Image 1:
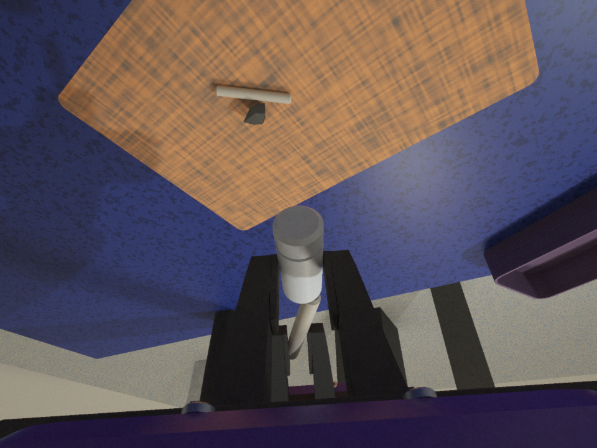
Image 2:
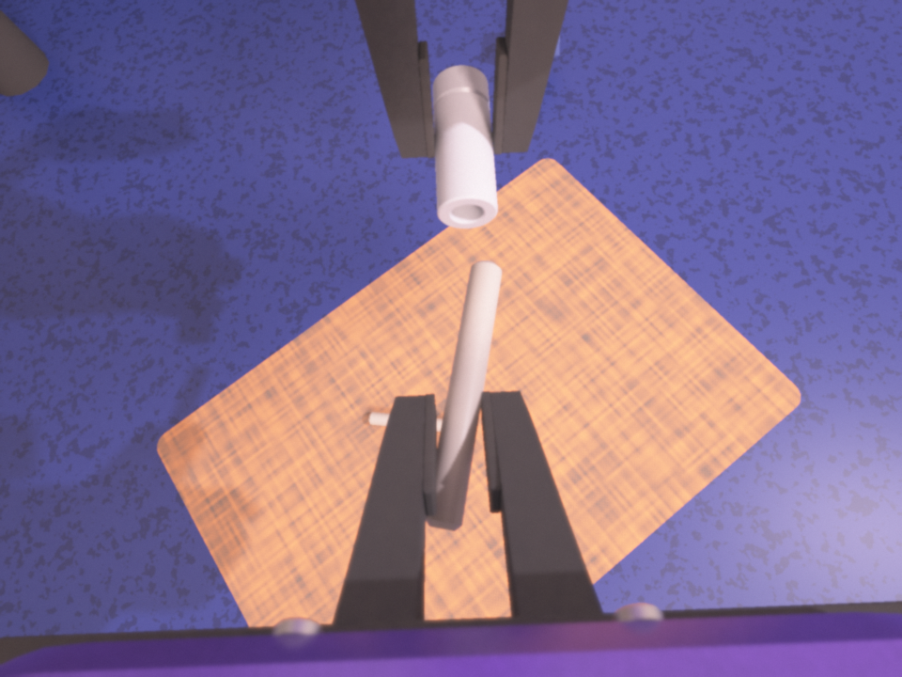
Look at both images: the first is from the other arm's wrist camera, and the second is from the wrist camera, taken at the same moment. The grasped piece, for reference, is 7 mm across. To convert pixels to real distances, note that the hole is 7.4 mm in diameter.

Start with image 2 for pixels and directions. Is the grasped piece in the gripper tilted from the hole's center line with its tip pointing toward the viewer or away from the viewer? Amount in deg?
6° away
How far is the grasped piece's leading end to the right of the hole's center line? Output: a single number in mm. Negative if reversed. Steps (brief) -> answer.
Tip at x=486, y=266, hole at x=467, y=214
Gap along the axis ≈ 12.0 mm
Pushed straight in, it lands at x=483, y=217
Its miss has a component of 15.7 px to the right
Scale that way ≈ 4.45 px/mm
Offset = 15.7 / 4.45 = 3.5 mm
Answer: 3.5
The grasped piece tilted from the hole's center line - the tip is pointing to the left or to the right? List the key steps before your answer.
Tip at x=486, y=266
50 mm back along its center line: x=446, y=501
If it were straight, that would be at x=503, y=505
The difference has a component of 55.1 px to the left
At about 5.35 px/mm, that's 55.1 / 5.35 = 10.3 mm
Its rear end leans asin(10.3 / 50) = 12° that way, so its tip points to the right
Answer: right
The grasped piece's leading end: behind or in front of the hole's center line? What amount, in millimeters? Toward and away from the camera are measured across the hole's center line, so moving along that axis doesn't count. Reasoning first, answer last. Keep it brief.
Image 2: tip at x=486, y=266, hole at x=467, y=214
Image 1: tip at x=312, y=295, hole at x=302, y=285
Let g be the gap along the axis, d the offset away from image 2's camera, and s the offset to the right in image 2
s ≈ 3.5 mm
In image 2 it looks 11.3 mm out along the axis: 0.86 g + 0.51 d - 0.01 s = 11.3
In image 1 it looks 3.8 mm out along the axis: 0.45 g - 0.89 d + 0.06 s = 3.8
Solving: g = 12.0 mm, d = 2.0 mm
Answer: 2.0 mm behind
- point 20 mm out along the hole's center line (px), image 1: x=304, y=309
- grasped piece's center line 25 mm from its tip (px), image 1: x=301, y=325
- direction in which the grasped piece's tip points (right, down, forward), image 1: [0.17, -0.69, -0.71]
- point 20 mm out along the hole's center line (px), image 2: x=472, y=297
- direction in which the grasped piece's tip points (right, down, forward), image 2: [0.17, -0.91, 0.37]
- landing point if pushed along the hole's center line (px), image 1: x=312, y=280
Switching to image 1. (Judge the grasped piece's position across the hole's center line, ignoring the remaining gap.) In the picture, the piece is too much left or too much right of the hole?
Too much right
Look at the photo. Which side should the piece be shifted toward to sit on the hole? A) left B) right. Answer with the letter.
A
